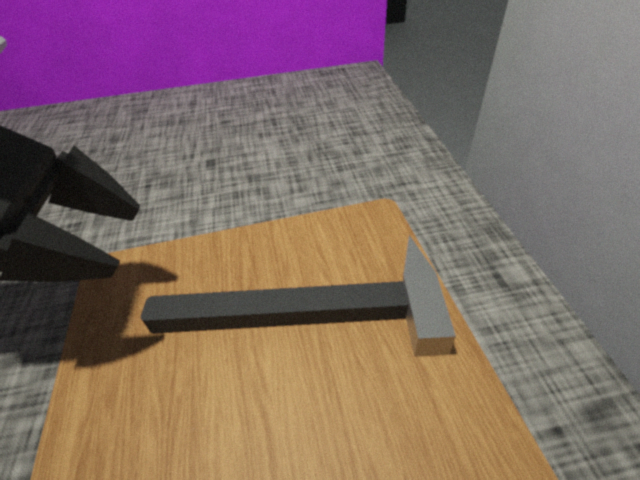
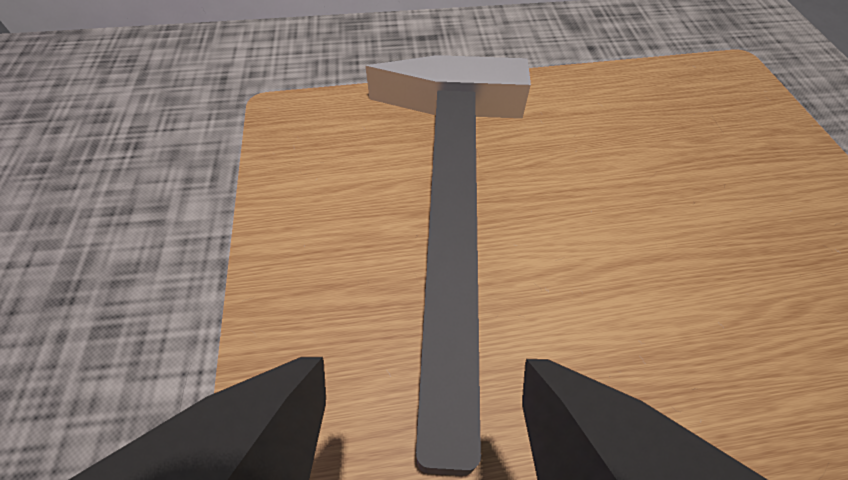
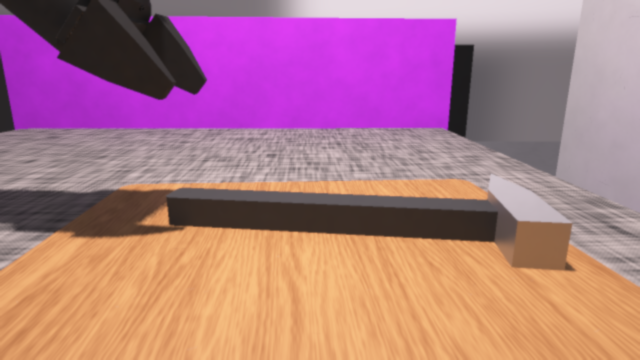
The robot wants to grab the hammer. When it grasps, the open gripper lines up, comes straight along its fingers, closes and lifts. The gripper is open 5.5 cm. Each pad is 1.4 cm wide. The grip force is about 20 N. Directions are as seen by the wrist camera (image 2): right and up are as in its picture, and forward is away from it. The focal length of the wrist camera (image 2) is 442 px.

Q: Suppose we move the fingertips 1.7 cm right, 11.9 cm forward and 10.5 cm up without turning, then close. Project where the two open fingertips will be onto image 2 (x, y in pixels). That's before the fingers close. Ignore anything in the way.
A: (404, 119) and (505, 120)

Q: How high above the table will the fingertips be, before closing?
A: 5.6 cm

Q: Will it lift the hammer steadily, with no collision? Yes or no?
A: No

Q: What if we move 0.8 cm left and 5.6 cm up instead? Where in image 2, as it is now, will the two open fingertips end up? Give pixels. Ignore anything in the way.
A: (297, 178) and (495, 179)

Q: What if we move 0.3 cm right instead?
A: (334, 379) and (533, 381)

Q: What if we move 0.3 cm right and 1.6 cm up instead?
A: (336, 322) and (535, 324)
